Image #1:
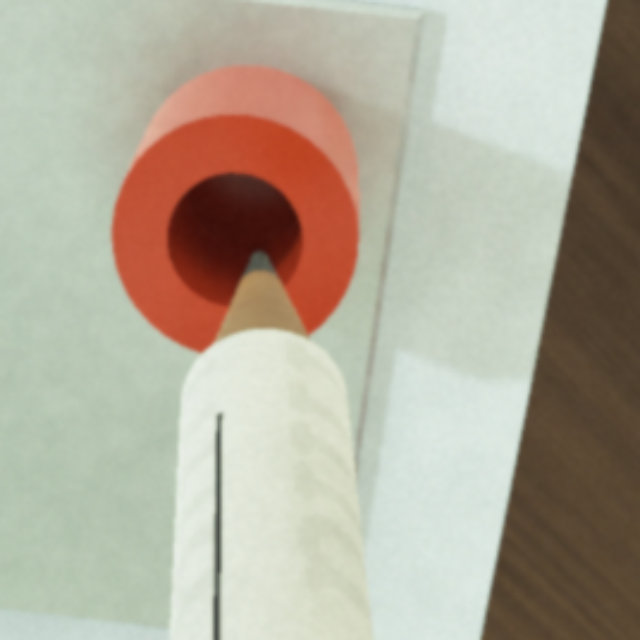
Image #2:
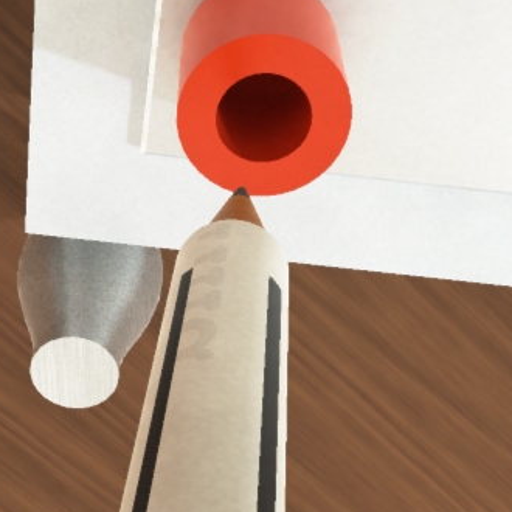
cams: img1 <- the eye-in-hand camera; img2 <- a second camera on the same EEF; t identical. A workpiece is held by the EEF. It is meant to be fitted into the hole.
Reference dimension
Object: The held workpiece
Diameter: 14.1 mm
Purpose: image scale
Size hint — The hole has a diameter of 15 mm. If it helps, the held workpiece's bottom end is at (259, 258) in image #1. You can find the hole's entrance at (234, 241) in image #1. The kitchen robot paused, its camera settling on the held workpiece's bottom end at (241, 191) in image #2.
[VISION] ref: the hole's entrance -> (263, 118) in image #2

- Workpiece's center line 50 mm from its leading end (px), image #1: (268, 543)
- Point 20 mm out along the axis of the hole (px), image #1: (222, 299)
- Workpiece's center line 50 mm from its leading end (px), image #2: (221, 351)
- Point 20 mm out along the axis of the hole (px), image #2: (267, 178)
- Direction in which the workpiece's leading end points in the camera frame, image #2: [0.13, -0.48, 0.87]
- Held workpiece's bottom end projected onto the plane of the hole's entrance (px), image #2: (239, 138)
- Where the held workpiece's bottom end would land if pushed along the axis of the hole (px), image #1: (267, 210)

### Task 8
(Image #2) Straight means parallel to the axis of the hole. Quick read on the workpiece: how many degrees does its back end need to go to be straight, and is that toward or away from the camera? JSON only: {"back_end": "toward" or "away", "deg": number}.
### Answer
{"back_end": "away", "deg": 8}

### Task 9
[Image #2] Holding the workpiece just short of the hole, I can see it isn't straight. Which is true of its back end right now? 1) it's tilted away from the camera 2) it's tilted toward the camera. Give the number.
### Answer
2

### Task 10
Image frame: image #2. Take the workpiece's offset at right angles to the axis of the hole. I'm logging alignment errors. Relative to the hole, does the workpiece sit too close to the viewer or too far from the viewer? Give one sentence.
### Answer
It sits too far from the viewer.

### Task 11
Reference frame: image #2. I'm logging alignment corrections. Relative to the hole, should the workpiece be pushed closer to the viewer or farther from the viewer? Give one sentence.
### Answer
It should be pushed closer to the viewer.

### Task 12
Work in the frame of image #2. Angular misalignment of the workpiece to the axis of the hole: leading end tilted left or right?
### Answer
Right

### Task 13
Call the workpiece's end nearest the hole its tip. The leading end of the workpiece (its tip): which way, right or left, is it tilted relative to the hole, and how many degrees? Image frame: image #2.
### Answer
Right, 3°

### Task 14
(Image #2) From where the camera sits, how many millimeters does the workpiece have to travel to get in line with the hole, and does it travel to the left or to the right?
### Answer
3.9 mm, to the right

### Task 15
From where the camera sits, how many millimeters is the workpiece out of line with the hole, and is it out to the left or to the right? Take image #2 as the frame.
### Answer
3.9 mm, to the left

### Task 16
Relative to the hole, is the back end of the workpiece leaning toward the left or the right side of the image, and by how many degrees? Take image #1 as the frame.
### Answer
Toward the right side, 5 degrees

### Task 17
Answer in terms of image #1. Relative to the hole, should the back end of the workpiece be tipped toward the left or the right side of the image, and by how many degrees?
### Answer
Toward the left side, 5 degrees
